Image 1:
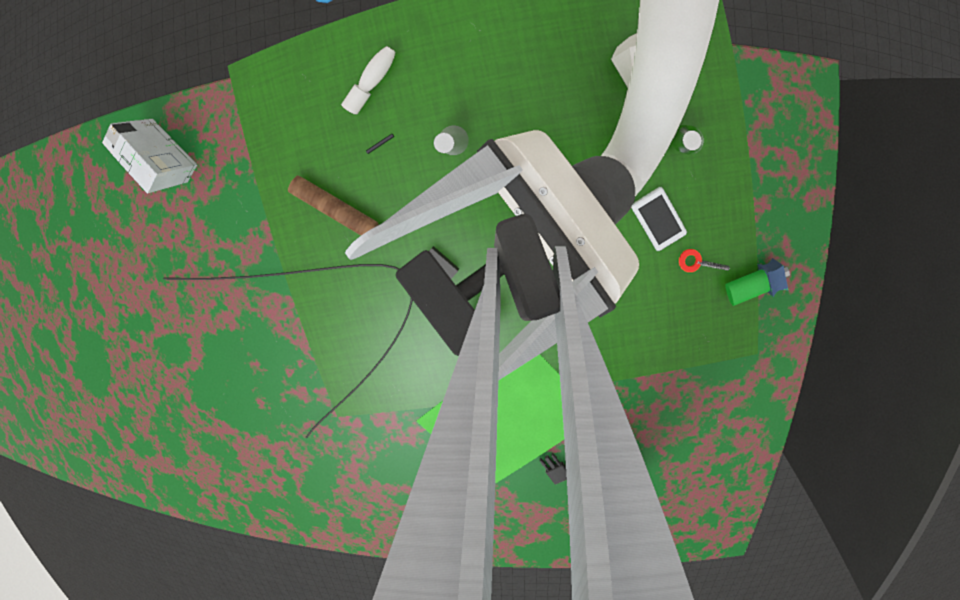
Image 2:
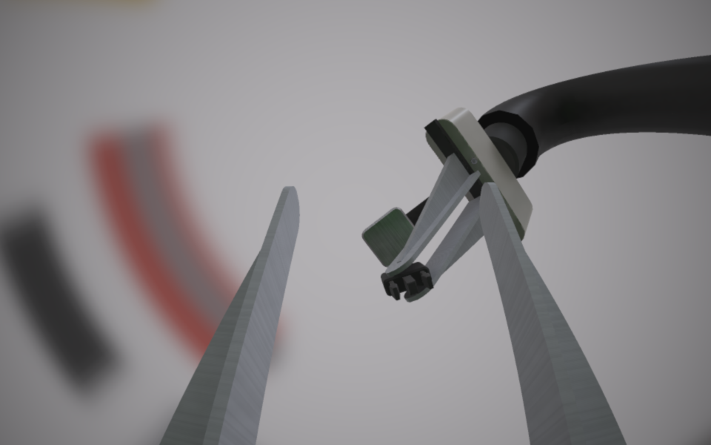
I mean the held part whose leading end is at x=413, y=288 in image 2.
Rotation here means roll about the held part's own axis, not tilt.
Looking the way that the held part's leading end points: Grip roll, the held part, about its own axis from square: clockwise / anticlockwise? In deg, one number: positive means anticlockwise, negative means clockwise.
19
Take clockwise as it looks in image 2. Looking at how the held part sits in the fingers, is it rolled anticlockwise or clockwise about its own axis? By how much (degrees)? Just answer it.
clockwise, 19°
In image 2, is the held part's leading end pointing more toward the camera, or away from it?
toward
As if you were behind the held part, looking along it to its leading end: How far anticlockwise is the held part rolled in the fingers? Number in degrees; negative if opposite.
19
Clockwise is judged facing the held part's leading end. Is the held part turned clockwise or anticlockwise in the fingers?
clockwise
